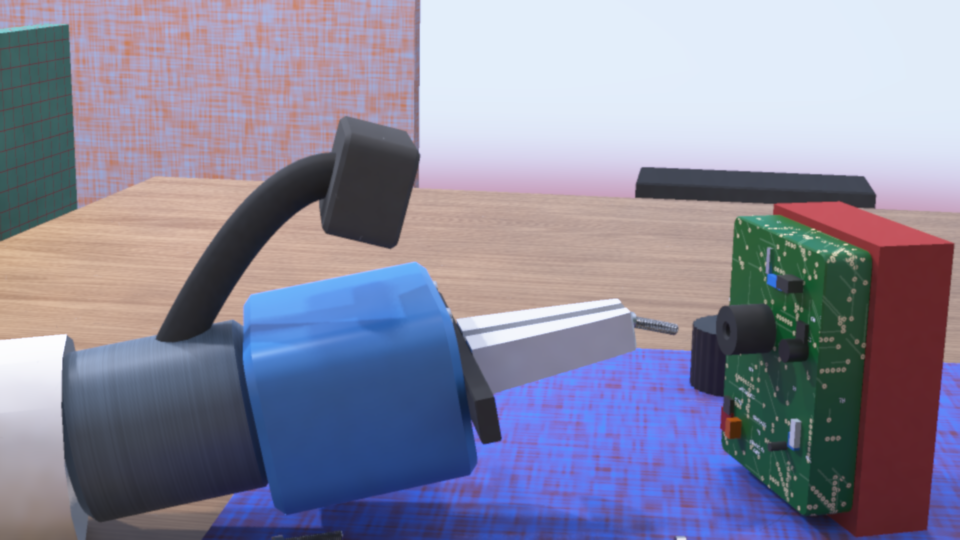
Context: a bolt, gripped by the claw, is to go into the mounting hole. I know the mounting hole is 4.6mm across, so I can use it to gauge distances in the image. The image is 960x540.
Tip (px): (674, 329)
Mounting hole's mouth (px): (726, 330)
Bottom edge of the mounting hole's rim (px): (726, 337)
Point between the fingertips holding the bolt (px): (628, 323)
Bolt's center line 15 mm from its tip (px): (640, 323)
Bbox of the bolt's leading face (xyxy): [671, 323, 678, 335]
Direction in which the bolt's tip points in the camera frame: [0.84, 0.17, 0.52]
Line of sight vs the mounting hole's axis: 66 degrees
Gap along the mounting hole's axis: 17.6 mm
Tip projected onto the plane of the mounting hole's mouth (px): (723, 326)

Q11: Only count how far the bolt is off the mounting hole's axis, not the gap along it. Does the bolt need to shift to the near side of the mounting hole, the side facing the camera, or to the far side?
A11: near

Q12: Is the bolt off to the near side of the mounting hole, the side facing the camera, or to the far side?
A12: far

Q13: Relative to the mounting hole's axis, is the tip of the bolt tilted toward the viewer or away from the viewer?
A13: Away

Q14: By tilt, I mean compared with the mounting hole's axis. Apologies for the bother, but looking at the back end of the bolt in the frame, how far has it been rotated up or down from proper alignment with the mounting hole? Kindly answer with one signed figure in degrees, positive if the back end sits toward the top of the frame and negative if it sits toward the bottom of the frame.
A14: +11°

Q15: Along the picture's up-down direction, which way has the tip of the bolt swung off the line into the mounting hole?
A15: Downward
